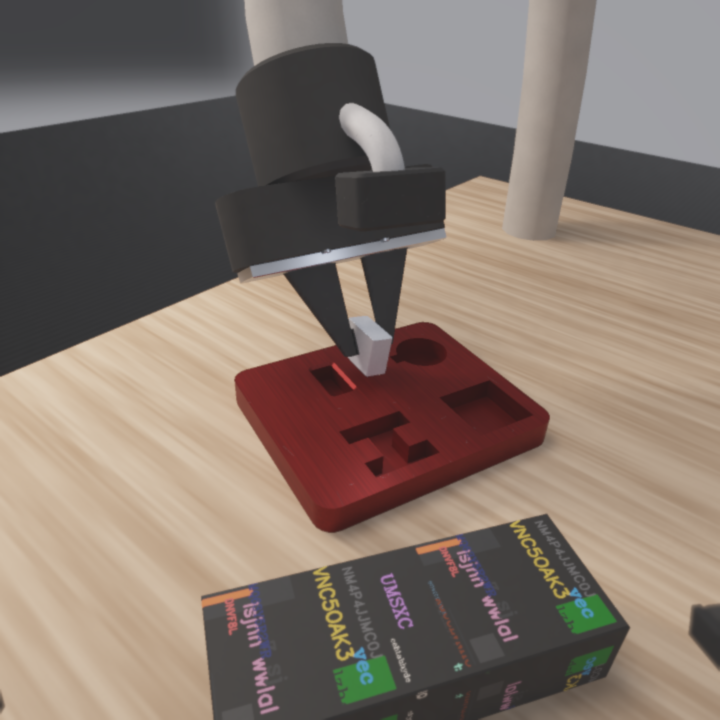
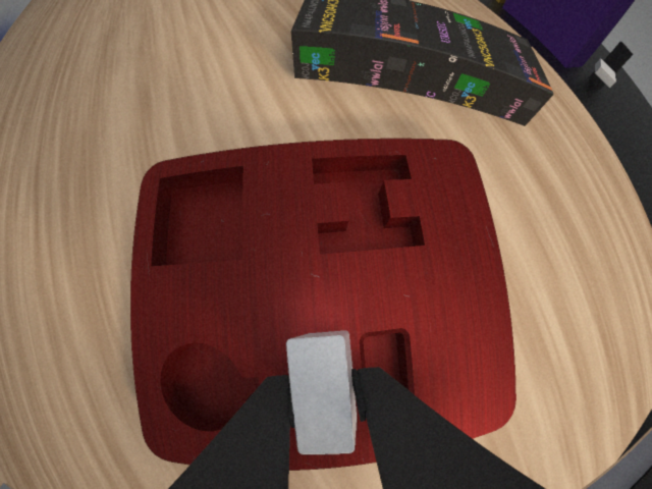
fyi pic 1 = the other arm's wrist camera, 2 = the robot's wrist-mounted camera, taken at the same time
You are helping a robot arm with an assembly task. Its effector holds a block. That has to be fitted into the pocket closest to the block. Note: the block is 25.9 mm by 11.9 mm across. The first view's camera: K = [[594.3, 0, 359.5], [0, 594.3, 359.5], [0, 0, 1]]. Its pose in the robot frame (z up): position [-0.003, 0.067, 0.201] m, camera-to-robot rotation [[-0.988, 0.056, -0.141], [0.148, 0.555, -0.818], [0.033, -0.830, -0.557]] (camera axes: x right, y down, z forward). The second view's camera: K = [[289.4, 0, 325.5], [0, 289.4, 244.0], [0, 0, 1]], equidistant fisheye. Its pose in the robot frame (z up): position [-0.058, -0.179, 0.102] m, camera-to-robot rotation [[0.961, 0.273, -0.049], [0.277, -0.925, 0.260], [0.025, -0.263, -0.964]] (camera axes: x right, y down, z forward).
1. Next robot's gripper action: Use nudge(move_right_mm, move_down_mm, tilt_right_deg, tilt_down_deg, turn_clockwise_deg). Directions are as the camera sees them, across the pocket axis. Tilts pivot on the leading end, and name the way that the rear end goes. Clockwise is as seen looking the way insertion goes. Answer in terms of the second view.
nudge(17.6, 2.1, 8, -1, 0)
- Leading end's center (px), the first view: (363, 362)
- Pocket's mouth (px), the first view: (331, 378)
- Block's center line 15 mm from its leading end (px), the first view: (368, 338)
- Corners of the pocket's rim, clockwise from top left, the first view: (310, 368), (331, 362), (354, 388), (332, 395)
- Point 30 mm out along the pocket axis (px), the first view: (332, 330)
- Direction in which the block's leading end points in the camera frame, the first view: [-0.16, 0.86, 0.49]
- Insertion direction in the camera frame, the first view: [-0.03, 0.83, 0.56]
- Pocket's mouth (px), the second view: (388, 377)
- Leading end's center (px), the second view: (331, 377)
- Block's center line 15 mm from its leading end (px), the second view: (324, 391)
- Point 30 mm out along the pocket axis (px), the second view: (422, 403)
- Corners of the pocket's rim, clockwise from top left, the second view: (363, 337), (404, 332), (411, 414), (370, 421)
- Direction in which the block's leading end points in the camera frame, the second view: [0.12, 0.25, 0.96]
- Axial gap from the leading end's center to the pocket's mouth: 7 mm
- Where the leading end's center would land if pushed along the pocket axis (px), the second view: (330, 373)
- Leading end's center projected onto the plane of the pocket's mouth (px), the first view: (363, 373)

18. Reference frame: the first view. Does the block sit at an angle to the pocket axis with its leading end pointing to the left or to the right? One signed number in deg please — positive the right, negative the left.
-7

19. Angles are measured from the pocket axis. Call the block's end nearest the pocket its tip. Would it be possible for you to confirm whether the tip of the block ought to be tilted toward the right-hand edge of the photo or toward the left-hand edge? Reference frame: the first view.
It ought to be tilted toward the right-hand edge.
